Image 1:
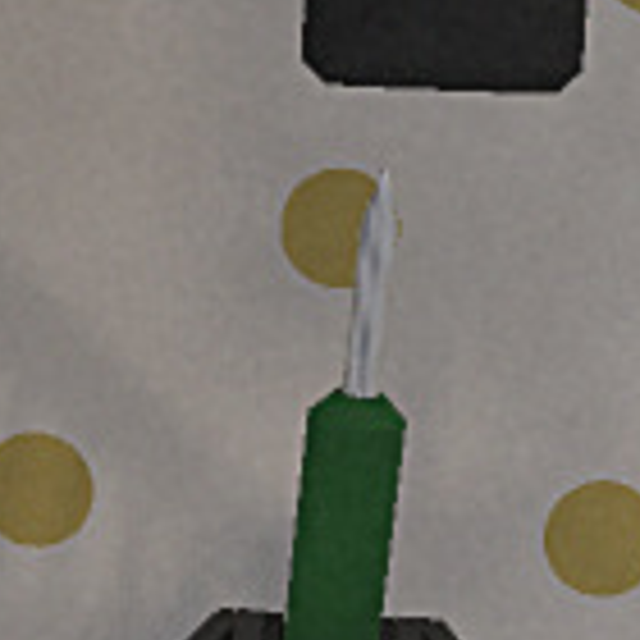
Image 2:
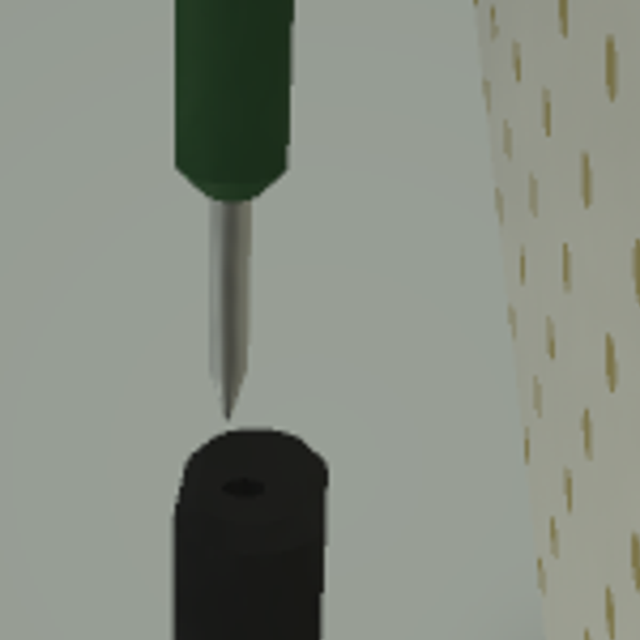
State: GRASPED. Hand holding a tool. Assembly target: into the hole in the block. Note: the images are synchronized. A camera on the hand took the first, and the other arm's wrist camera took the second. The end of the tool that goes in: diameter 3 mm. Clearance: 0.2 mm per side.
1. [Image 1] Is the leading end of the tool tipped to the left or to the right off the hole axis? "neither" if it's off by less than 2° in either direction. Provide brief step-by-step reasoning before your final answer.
Leading end at x=386, y=167
30 mm back along its center line: x=343, y=528
If it were straight, that would be at x=371, y=531
The difference has a component of 27.8 px to the left
At about 12.07 px/mm, that's 27.8 / 12.07 = 2.3 mm
Its back end leans asin(2.3 / 30) = 4° that way, so its leading end points to the right
Final answer: right

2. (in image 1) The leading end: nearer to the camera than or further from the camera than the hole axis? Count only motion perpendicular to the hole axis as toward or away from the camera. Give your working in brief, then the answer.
Image 1: leading end at x=386, y=167, hole at x=402, y=86
Image 2: leading end at x=227, y=419, hole at x=244, y=487
Let g be the gap along the axis, d the offset away from image 1's camera, and s the offset to the right in image 1
s ≈ -1.0 mm
In image 1 it looks 6.3 mm out along the axis: 1.0 g - 0.04 d = 6.3
In image 2 it looks -1.5 mm across the axis (right is positive): 1.0 d + 0.06 s = -1.5
Solving: g = 6.2 mm, d = -1.4 mm
Final answer: nearer

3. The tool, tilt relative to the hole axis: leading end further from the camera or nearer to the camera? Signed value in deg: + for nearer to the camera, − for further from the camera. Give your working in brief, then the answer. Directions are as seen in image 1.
Leading end at x=386, y=167
30 mm back along its center line: x=343, y=528
If it were straight, that would be at x=371, y=531
The difference has a component of 0.7 px further from the camera
At about 3.64 px/mm, that's 0.7 / 3.64 = 0.2 mm
Its back end leans asin(0.2 / 30) = 0° that way
Final answer: 0
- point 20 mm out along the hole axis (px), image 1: x=391, y=336
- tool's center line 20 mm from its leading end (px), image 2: x=231, y=170
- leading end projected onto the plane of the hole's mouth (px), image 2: x=226, y=492
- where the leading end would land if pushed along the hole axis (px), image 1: x=389, y=86

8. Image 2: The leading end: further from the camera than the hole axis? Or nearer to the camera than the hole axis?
nearer
